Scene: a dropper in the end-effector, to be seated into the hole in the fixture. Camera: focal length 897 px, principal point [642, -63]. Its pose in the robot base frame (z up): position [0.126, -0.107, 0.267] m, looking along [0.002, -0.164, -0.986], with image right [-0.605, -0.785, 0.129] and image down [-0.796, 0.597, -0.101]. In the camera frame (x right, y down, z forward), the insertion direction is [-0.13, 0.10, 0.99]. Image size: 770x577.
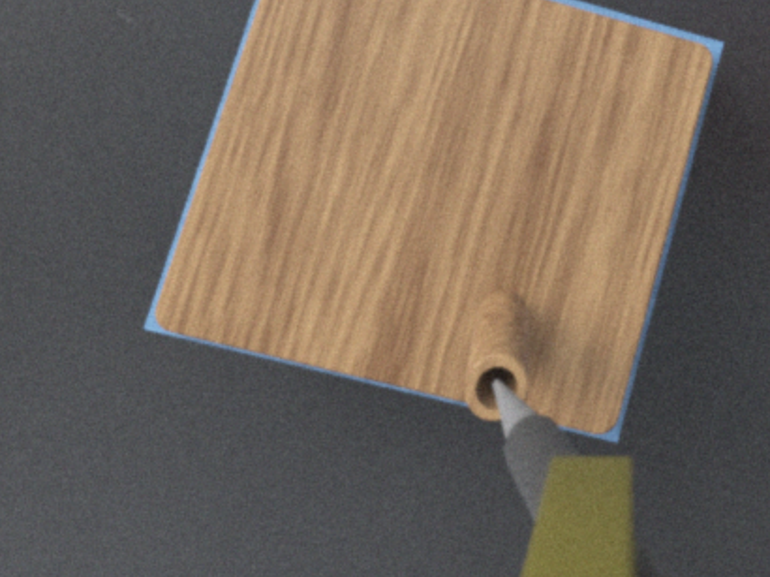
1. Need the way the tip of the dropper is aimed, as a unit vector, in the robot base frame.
[0.00, 0.21, -0.98]
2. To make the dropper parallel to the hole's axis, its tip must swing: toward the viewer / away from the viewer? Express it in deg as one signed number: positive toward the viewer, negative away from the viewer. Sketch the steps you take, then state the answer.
Tip at [497, 384]
30 mm back along its center line: [529, 439]
If it were straight, that would be at [489, 476]
The difference has a component of 35.2 px toward the viewer
At about 8.3 px/mm, that's 35.2 / 8.3 = 4.2 mm
Its back end leans asin(4.2 / 30) = 8° that way, so its tip points away from the viewer
Final answer: +8
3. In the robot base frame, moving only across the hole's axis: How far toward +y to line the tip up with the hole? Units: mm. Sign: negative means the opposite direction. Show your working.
Move to the right ≈ 0.0 mm, along [-0.66, -0.75, 0.00]
Move away from the viewer ≈ 1.4 mm, along [-0.75, 0.66, 0.00]
y: 0.0 × -0.75 + 1.4 × 0.66 = 0.9 mm
Final answer: +0.9
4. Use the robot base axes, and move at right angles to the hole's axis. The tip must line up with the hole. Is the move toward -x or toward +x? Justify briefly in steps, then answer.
Move to the right ≈ 0.0 mm, along [-0.66, -0.75, 0.00]
Move away from the viewer ≈ 1.4 mm, along [-0.75, 0.66, 0.00]
x: 0.0 × -0.66 + 1.4 × -0.75 = -1.0 mm
Final answer: -x
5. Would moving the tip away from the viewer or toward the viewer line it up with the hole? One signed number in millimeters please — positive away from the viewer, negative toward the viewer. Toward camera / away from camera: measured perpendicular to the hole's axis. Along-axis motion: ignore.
+1.4
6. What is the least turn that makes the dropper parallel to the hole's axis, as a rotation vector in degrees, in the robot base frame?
[-12, 0, 0]
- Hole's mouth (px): [496, 388]
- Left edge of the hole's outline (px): [475, 387]
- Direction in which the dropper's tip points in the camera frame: [-0.29, 0.23, 0.93]
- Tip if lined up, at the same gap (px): [496, 393]
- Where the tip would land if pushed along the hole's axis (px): [497, 379]
